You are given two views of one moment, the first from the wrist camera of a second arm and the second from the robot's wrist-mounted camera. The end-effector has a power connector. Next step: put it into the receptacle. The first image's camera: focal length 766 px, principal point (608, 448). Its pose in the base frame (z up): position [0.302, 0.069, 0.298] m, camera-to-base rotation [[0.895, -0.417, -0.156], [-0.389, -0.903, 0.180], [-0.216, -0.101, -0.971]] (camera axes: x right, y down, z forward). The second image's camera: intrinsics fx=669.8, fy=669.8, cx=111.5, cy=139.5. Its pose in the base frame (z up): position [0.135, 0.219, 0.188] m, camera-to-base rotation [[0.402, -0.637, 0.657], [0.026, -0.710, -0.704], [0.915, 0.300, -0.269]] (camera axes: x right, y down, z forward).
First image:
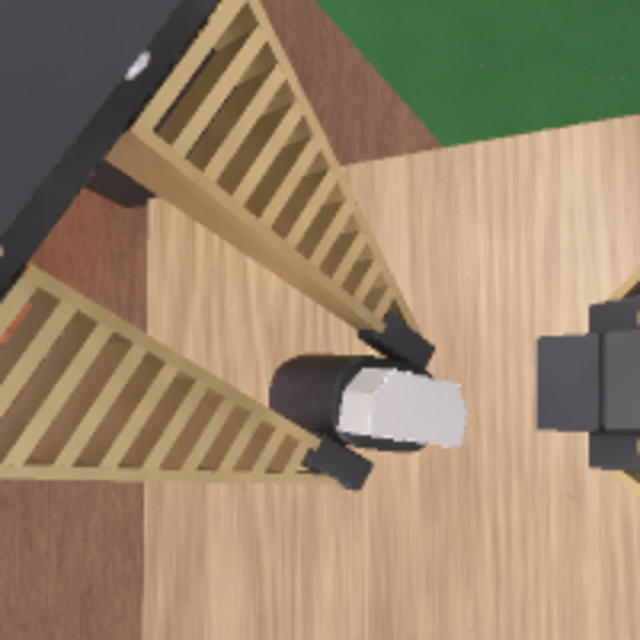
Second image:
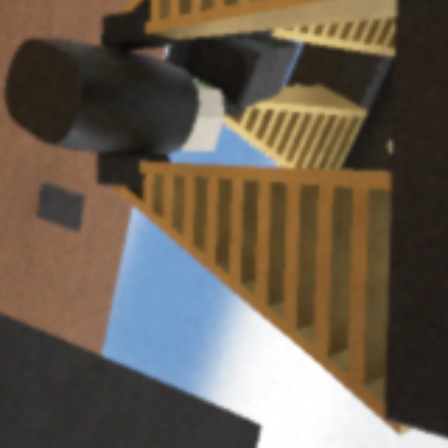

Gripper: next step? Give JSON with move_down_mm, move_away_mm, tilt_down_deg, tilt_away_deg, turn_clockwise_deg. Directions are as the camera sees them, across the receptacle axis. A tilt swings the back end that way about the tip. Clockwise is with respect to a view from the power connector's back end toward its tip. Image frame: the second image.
{"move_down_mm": -8.9, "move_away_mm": 4.9, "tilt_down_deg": 16, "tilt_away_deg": -11, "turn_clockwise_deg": 5}
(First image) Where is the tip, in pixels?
(422, 409)
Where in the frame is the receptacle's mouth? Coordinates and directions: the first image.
(568, 388)
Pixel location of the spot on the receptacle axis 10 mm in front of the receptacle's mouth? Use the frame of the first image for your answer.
(523, 390)
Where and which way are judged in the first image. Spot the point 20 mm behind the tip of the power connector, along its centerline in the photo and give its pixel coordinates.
(369, 403)
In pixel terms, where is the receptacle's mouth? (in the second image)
(208, 63)
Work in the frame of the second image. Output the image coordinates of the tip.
(188, 107)
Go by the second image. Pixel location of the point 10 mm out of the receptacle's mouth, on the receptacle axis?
(191, 67)
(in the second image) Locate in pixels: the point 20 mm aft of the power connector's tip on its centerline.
(126, 100)
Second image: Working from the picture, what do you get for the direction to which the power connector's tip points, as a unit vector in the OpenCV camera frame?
[0.72, 0.04, 0.69]
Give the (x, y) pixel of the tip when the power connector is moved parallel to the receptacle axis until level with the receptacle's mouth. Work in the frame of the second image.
(233, 91)
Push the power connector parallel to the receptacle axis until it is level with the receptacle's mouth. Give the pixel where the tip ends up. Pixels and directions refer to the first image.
(544, 406)
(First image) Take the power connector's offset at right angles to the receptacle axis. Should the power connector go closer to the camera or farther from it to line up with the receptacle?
Farther
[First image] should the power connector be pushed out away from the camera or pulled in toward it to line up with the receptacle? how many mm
pushed out away from the camera, 9.6 mm
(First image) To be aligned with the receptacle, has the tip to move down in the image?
No
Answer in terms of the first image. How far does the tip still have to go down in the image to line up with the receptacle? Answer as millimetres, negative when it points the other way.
-3.2
